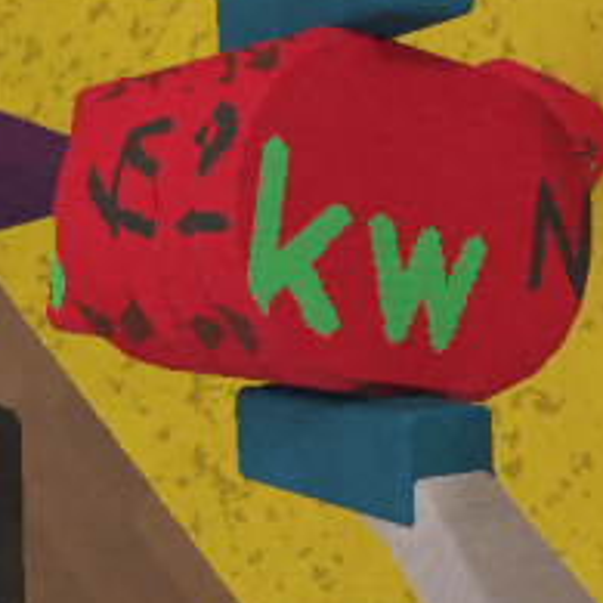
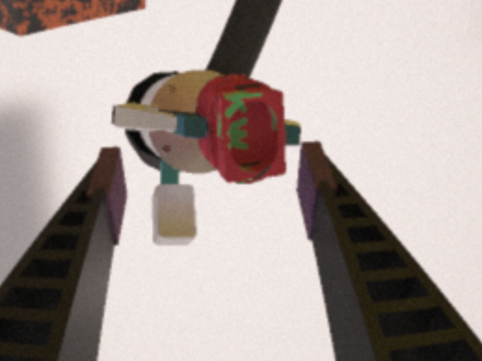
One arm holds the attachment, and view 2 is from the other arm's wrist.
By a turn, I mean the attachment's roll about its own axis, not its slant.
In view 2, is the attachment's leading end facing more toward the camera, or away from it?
toward
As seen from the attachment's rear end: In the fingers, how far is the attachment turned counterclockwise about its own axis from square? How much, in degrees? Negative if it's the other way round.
-11
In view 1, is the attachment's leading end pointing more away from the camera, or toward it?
away
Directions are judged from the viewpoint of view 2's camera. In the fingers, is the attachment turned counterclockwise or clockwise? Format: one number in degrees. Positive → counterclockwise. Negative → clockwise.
11
